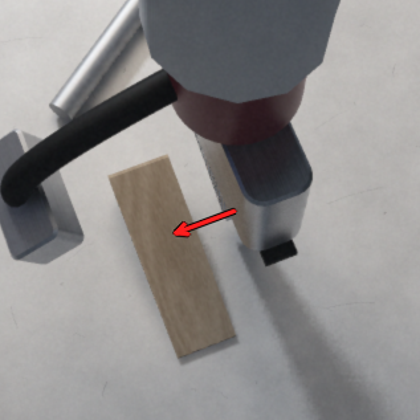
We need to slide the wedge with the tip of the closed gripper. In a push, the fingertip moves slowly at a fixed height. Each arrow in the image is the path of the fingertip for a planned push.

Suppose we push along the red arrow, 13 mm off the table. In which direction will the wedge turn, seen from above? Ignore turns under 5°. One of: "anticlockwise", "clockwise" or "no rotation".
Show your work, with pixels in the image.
The push goes from (234, 211) to (176, 232).
In the image, it goes mostly left.
The center of mass is at (164, 237).
The push's line passes through the center of mass.
Pushing left, through the center of mass, slides it with almost no turn.
Answer: no rotation
